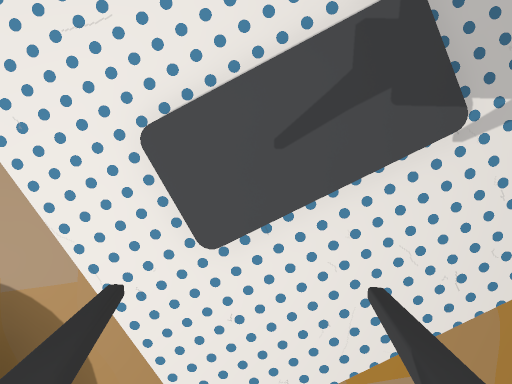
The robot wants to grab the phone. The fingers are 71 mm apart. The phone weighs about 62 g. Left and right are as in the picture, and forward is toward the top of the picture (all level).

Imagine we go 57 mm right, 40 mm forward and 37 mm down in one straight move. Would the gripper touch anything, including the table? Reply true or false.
false
